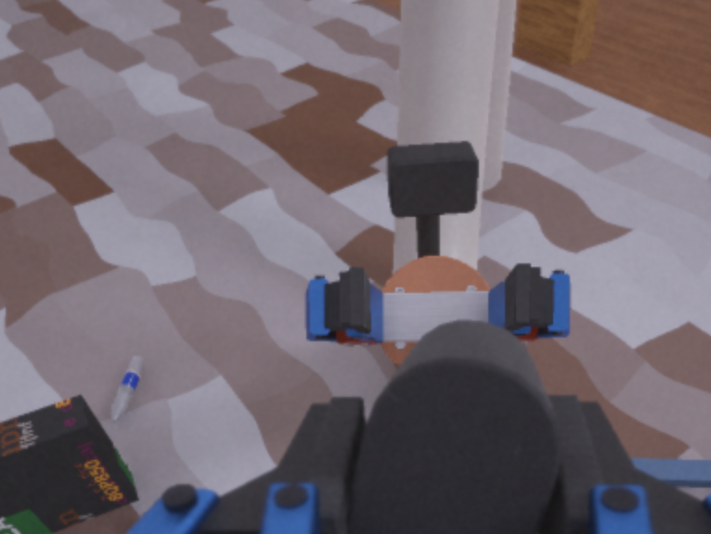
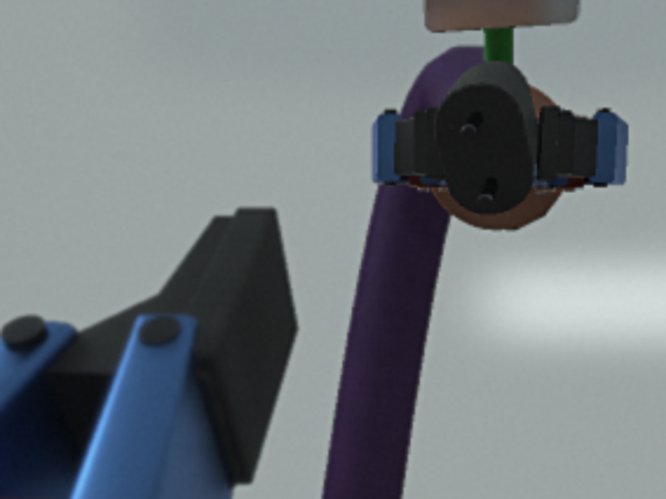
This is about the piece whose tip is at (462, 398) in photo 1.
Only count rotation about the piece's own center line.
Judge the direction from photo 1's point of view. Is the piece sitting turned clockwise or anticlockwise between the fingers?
Clockwise

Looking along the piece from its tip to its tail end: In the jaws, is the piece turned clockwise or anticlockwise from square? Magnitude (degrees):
14 deg anticlockwise

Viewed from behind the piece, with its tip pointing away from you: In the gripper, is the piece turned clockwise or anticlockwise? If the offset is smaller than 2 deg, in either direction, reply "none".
Clockwise

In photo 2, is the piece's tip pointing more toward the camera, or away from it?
Toward

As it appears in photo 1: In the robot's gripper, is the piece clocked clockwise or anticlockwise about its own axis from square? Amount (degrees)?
14 deg clockwise
